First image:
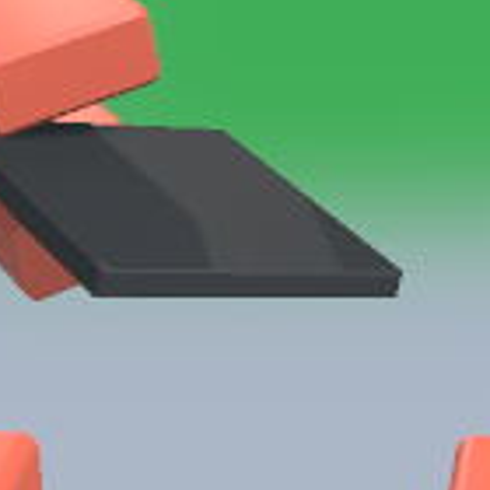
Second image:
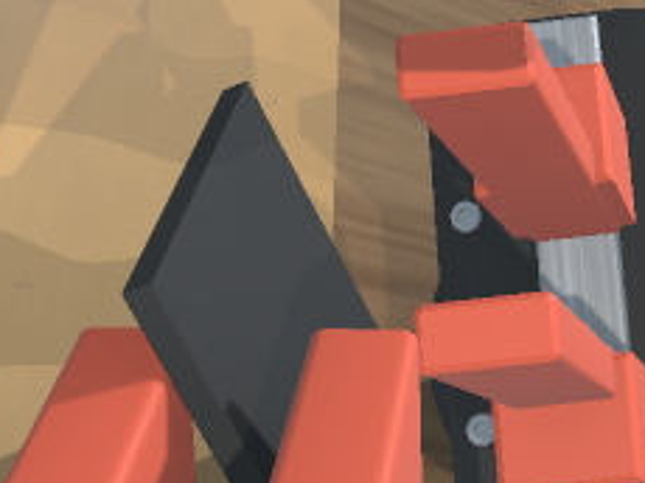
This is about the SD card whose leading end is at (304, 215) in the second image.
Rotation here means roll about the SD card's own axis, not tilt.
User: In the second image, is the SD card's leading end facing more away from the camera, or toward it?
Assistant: away
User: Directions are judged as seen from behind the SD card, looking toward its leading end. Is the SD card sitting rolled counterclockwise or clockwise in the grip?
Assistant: counterclockwise
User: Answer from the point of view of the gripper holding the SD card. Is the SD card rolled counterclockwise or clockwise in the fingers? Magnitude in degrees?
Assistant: counterclockwise, 24°
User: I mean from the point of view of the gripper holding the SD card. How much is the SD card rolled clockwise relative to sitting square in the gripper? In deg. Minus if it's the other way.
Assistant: -24
